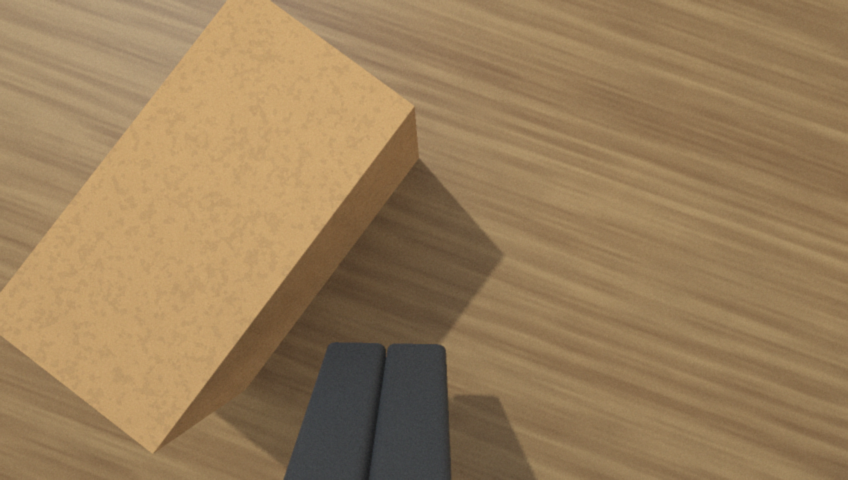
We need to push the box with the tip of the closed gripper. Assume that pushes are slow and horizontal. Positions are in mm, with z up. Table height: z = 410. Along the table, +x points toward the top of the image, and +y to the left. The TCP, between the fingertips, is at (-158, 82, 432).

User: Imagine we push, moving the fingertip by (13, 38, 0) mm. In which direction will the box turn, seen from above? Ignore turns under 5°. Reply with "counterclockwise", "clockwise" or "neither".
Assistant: clockwise

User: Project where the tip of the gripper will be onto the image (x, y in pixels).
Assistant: (193, 308)

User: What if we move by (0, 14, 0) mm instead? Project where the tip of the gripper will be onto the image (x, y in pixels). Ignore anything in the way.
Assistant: (312, 375)

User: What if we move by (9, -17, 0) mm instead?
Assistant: (476, 330)
